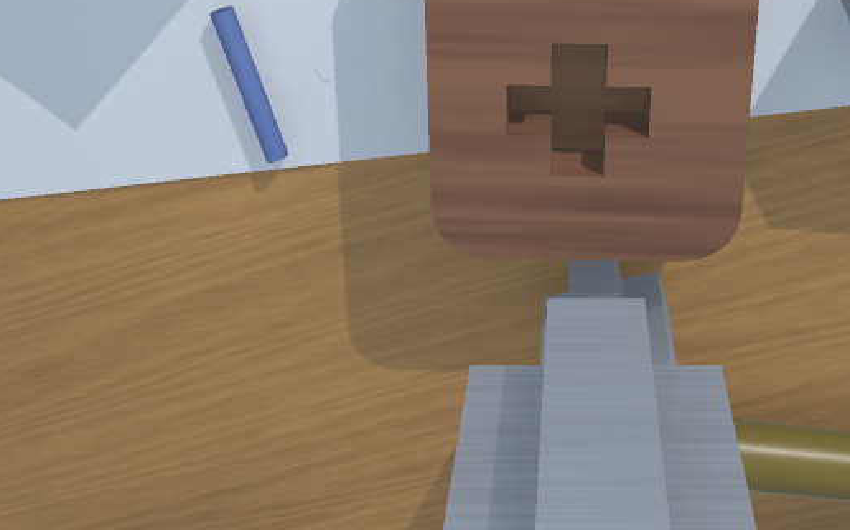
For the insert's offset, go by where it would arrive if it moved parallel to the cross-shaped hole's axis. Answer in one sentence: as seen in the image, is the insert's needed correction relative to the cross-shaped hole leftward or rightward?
Its needed correction is leftward.
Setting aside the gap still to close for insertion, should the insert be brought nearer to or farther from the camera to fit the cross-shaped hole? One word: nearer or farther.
farther
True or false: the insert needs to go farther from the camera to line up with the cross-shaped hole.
True
